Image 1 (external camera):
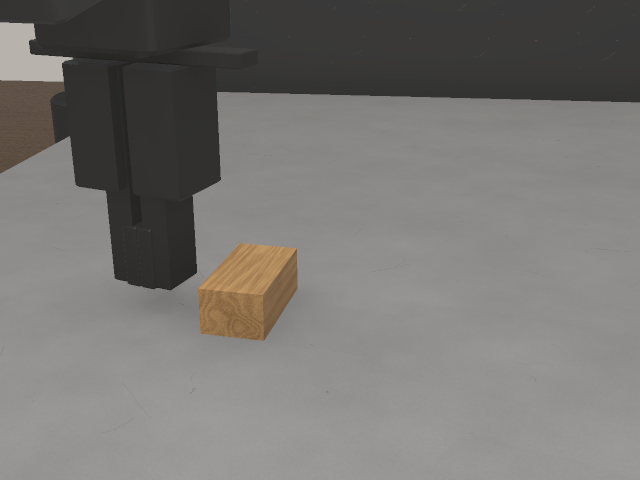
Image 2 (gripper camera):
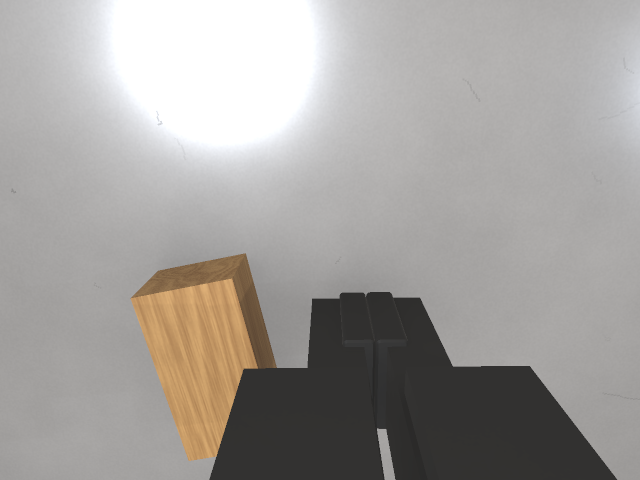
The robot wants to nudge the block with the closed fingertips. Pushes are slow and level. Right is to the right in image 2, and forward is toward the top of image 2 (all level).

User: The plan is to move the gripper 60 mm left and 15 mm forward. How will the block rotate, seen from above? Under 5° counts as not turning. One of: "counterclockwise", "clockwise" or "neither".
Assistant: counterclockwise

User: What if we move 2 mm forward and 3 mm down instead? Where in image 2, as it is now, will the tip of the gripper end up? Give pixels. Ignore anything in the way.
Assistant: (364, 319)
